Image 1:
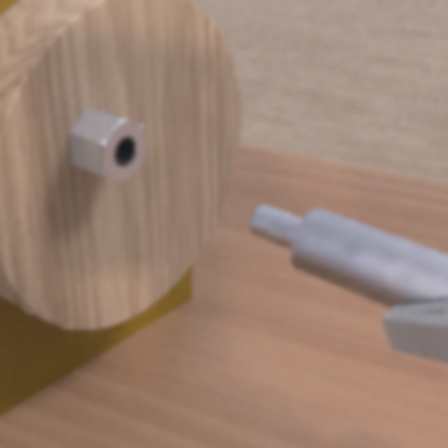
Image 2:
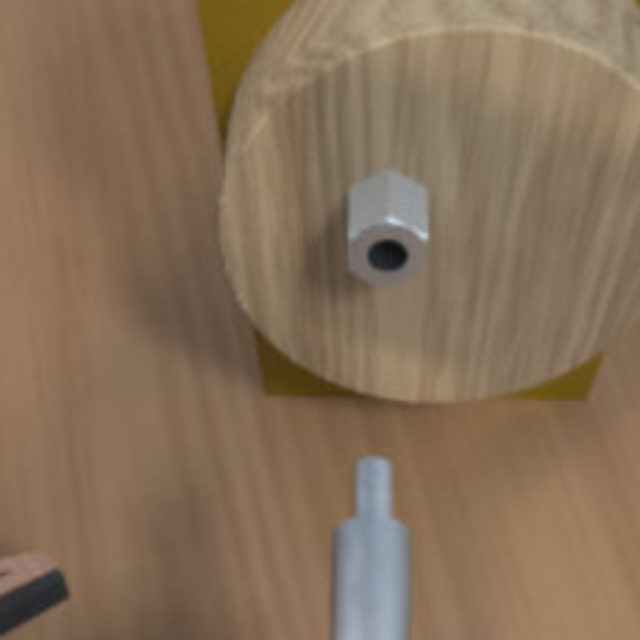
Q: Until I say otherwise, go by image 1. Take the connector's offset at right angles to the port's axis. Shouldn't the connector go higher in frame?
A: Yes

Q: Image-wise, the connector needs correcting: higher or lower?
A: Higher

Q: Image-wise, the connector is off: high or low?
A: Low
